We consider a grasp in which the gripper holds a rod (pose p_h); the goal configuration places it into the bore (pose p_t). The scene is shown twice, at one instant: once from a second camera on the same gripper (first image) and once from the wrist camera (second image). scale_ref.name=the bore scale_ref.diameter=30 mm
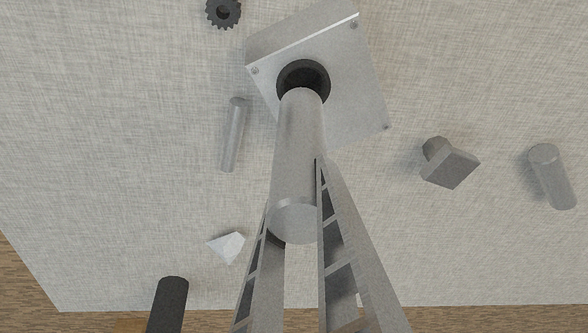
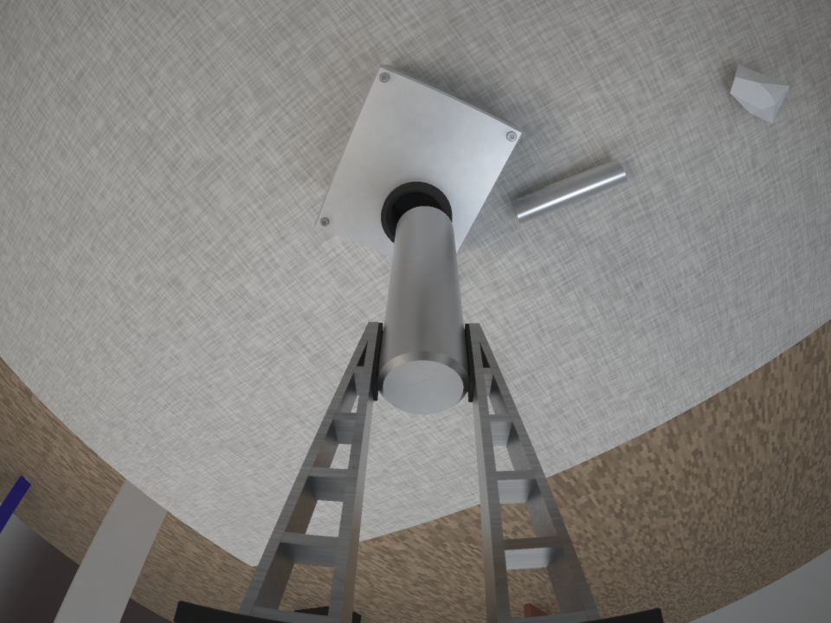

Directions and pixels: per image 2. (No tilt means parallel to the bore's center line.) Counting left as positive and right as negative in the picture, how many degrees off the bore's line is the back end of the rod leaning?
-2°
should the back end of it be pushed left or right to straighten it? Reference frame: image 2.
left
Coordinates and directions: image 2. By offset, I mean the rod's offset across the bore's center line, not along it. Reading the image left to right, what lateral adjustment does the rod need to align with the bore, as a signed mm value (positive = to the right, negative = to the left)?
-5.1 mm
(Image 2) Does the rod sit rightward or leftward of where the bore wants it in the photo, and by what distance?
Rightward, 5.1 mm
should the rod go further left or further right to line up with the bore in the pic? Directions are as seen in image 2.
further left
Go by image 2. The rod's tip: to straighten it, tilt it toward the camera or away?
Away, by 6°.
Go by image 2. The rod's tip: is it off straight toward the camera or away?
Toward, by 6°.
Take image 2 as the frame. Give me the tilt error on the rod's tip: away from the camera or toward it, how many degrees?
Toward the camera, 6°
